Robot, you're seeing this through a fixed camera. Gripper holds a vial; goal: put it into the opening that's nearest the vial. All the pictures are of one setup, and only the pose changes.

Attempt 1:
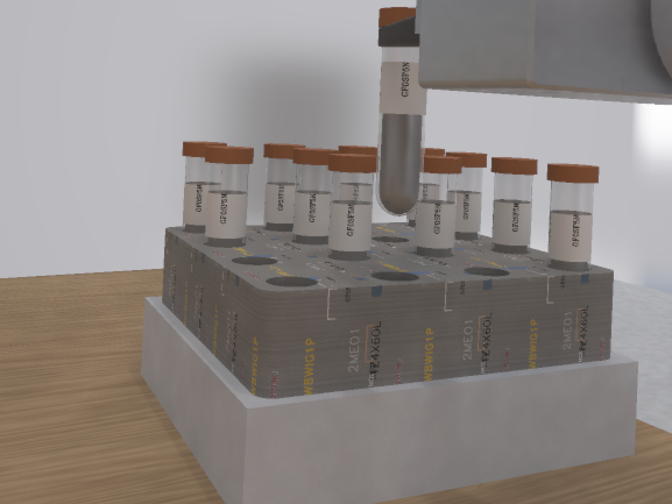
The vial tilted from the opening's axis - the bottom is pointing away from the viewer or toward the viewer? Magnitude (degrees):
0°
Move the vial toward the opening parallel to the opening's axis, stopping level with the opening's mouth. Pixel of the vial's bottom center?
(395, 276)

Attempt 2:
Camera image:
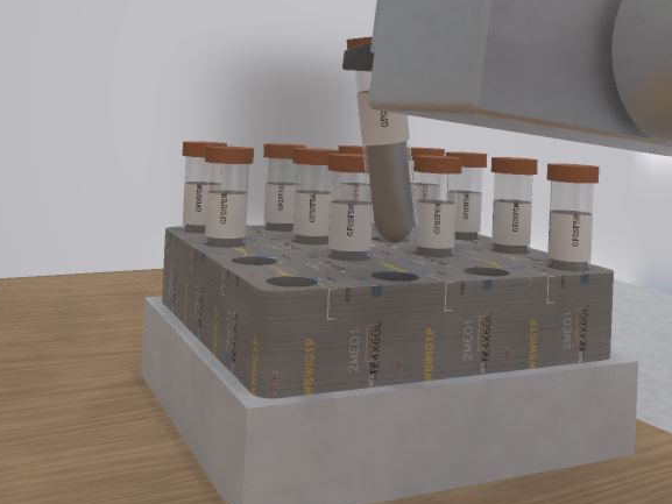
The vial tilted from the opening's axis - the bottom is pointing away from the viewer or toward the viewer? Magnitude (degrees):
away, 5°
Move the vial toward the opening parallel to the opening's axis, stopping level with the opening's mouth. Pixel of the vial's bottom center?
(394, 277)

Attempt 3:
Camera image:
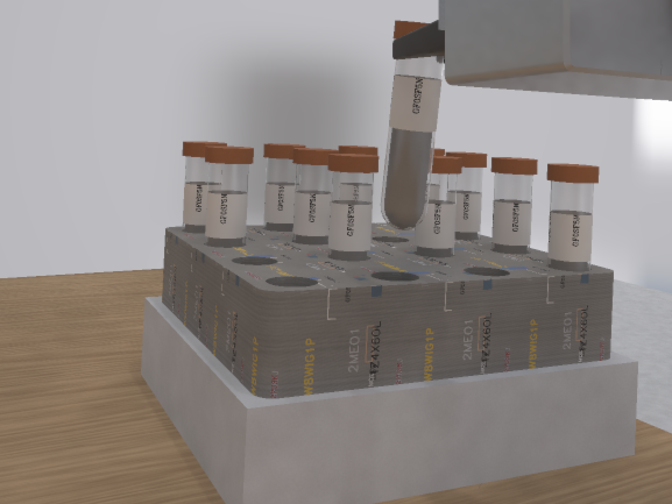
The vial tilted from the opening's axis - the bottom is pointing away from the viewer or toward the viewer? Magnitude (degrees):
away, 5°
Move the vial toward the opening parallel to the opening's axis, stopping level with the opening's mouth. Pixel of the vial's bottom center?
(399, 277)

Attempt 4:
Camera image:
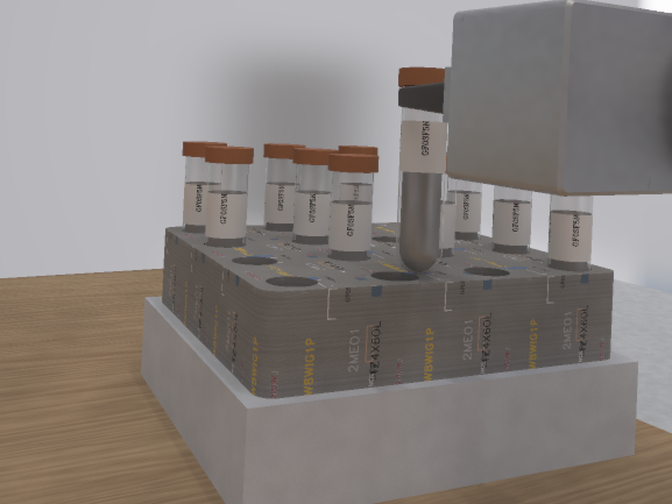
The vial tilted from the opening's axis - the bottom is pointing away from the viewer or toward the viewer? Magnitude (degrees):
toward, 2°
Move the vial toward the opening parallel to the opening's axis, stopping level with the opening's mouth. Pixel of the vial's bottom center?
(417, 276)

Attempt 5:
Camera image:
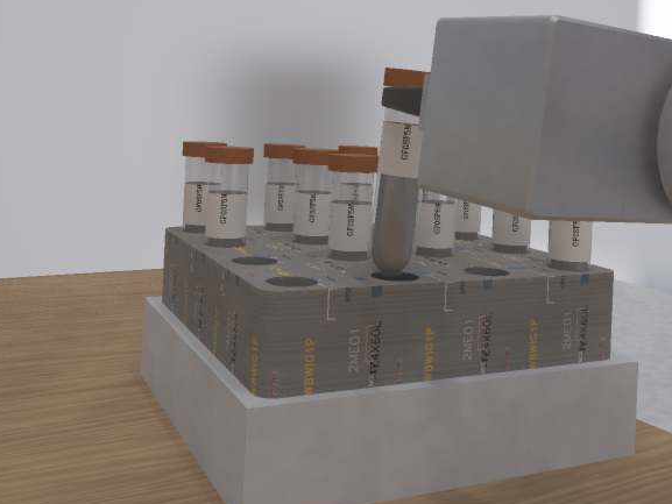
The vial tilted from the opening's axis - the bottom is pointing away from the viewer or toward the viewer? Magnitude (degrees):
away, 1°
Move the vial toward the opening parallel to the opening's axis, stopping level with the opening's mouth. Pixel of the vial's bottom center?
(388, 276)

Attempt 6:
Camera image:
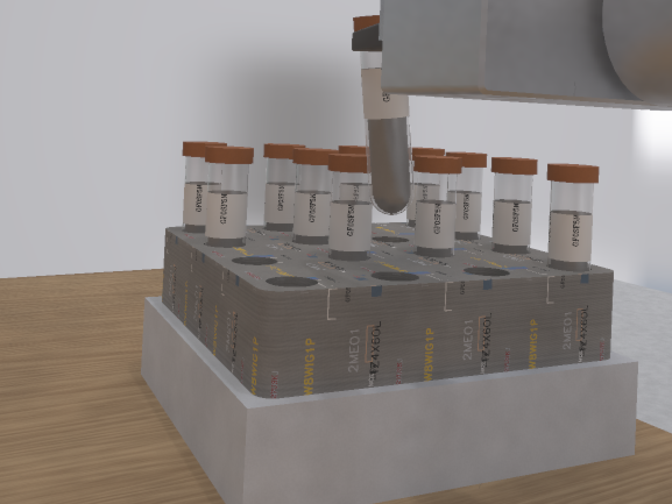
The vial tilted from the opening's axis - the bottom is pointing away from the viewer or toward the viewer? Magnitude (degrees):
away, 4°
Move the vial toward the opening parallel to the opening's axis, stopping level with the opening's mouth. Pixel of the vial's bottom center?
(390, 270)

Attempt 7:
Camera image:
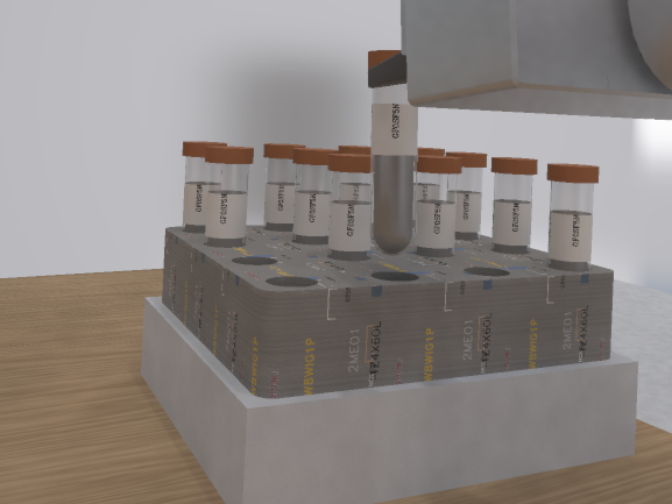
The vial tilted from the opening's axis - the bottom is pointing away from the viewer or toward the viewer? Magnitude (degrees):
0°
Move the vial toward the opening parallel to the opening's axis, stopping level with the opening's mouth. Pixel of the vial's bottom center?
(391, 274)

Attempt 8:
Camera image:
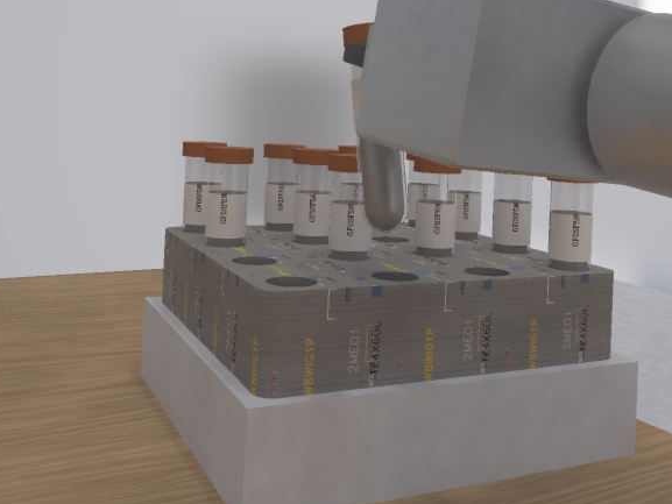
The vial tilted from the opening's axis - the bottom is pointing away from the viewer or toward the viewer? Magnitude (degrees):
toward, 3°
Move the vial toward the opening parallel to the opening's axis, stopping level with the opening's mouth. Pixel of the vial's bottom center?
(384, 277)
